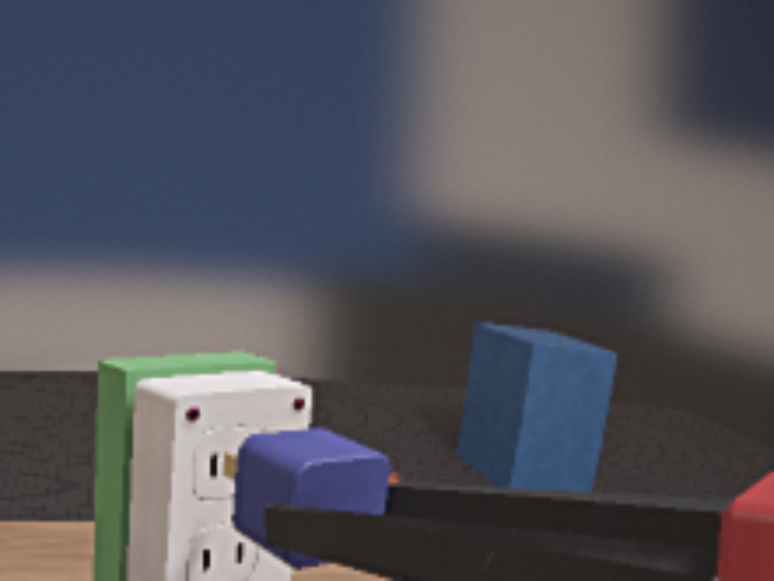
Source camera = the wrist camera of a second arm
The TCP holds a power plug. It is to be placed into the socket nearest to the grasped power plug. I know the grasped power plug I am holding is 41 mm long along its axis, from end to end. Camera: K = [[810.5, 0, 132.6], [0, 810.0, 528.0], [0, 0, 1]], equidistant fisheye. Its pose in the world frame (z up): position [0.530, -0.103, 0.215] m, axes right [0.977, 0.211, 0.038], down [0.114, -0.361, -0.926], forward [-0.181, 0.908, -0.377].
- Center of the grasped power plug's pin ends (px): [244, 460]
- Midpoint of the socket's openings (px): [231, 462]
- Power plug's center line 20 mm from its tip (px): [287, 483]
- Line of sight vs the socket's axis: 41°
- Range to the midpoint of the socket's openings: 23.8 cm
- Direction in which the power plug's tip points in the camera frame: [-0.43, -0.35, 0.83]
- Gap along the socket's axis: 15.7 mm
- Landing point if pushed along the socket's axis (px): [211, 445]
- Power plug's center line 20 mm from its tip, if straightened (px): [292, 483]
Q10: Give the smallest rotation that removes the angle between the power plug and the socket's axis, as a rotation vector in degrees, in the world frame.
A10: [0, 0, 5]
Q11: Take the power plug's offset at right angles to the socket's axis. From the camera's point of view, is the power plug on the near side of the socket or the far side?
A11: The near side.
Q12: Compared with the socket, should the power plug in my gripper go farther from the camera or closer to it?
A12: It should go farther from the camera.
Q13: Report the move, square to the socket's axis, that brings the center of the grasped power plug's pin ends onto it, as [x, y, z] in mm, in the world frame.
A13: [5.8, 5.3, -6.2]
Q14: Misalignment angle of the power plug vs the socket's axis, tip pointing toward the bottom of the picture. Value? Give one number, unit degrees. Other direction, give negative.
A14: -2
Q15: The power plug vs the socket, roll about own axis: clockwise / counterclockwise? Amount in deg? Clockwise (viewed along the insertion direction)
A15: 0°
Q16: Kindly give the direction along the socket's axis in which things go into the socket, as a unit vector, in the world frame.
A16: [-0.67, 0.74, 0.00]
